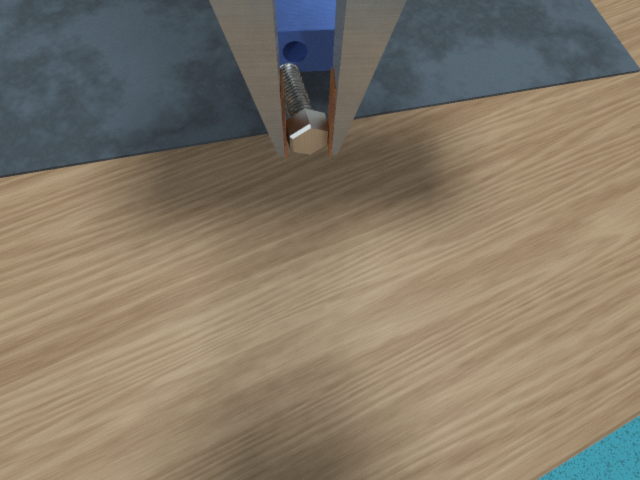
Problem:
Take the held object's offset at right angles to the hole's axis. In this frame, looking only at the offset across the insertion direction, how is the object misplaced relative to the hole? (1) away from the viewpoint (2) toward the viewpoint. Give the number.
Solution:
2
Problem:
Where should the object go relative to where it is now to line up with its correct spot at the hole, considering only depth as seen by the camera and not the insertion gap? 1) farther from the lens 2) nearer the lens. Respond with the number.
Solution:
1
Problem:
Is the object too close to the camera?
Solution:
Yes.
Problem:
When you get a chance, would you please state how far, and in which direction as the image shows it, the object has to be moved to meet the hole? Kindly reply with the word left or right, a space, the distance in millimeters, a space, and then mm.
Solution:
right 4.0 mm
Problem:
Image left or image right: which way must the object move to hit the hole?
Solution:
Image right
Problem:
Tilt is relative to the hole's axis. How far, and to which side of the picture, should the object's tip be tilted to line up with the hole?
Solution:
11° to the right
